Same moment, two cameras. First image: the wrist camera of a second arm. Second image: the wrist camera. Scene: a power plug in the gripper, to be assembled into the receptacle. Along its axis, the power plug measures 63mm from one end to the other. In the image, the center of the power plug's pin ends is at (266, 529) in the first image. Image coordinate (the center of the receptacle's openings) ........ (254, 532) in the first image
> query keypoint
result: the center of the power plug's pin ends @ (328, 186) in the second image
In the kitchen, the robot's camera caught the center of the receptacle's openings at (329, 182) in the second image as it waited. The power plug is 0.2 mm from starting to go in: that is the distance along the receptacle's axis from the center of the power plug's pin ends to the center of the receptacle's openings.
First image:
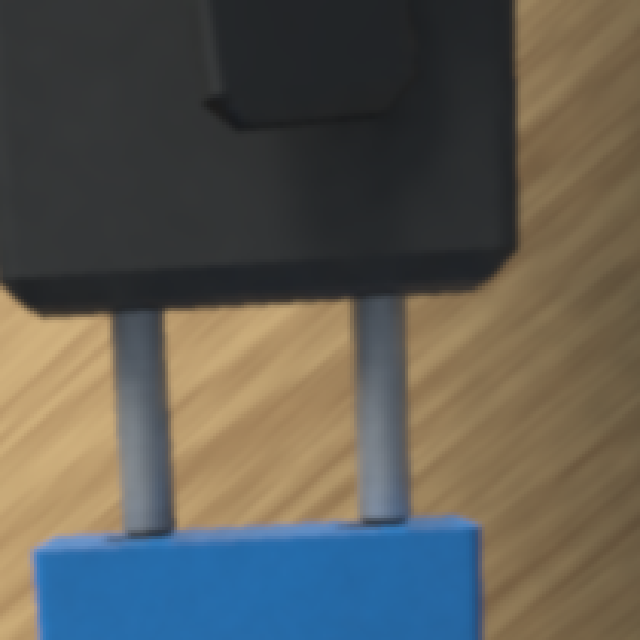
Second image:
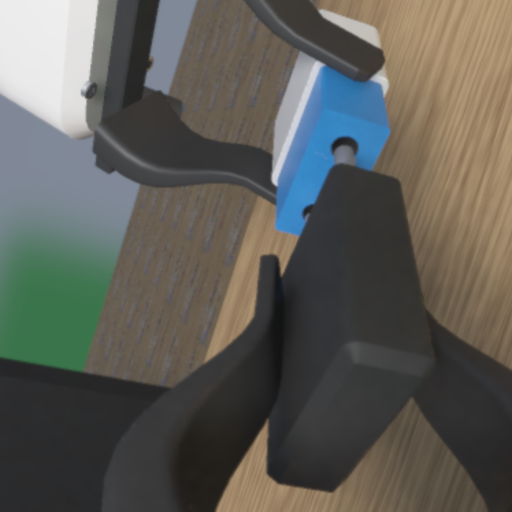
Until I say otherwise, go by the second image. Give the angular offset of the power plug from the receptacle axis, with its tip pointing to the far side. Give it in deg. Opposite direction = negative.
0

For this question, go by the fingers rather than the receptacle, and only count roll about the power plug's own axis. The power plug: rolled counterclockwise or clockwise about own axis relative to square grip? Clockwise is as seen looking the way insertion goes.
clockwise

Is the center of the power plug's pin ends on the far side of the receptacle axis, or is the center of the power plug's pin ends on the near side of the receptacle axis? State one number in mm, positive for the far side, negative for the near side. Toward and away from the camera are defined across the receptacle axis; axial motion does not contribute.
+1
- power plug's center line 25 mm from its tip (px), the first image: (252, 206)
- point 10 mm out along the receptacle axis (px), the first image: (248, 405)
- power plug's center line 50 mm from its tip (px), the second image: (338, 366)
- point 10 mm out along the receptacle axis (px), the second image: (330, 210)
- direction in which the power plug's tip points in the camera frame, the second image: [0.00, -0.69, 0.72]
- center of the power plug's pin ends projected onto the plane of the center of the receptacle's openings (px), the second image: (328, 186)
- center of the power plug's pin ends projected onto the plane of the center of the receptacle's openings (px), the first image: (267, 531)

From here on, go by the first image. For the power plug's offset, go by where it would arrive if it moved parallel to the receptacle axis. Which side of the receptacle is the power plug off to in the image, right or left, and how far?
Right, 1 mm

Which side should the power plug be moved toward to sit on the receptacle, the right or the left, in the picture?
left
